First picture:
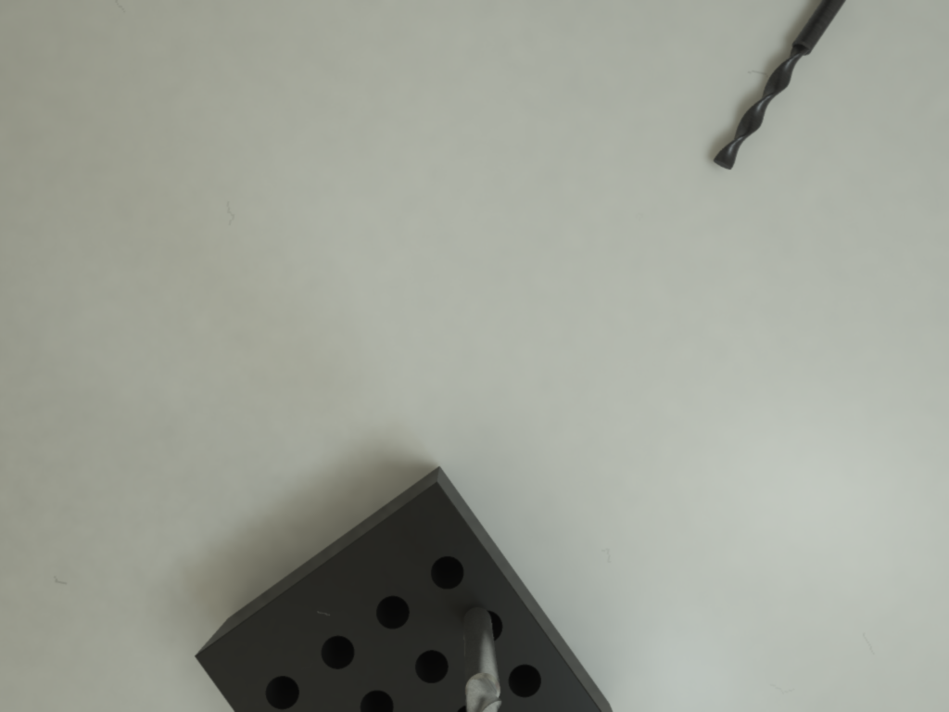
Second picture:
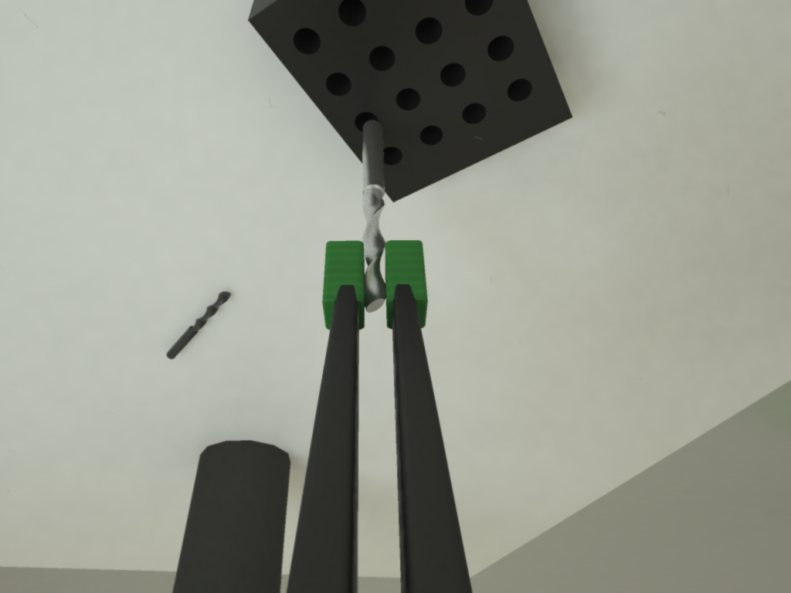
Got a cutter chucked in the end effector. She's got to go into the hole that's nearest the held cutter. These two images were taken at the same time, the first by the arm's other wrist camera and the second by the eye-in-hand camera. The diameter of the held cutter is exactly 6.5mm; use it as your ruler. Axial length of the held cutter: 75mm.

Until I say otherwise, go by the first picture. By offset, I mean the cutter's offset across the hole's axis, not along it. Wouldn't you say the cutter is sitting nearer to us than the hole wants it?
Yes
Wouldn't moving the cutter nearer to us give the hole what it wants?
No
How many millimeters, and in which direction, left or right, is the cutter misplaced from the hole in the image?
2 mm, left
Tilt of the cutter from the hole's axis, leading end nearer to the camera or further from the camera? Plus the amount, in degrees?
0 degrees
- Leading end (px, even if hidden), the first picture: (477, 619)
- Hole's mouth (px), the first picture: (486, 626)
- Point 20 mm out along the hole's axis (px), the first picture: (490, 666)
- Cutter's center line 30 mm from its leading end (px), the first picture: (482, 681)
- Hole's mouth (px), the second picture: (366, 122)
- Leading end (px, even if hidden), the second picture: (372, 127)
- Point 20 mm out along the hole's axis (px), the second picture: (366, 159)
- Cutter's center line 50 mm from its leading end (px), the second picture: (374, 233)
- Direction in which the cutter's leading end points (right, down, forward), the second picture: [-0.04, -0.77, 0.64]
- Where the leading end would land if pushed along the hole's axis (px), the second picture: (372, 127)
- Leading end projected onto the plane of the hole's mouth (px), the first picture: (477, 619)
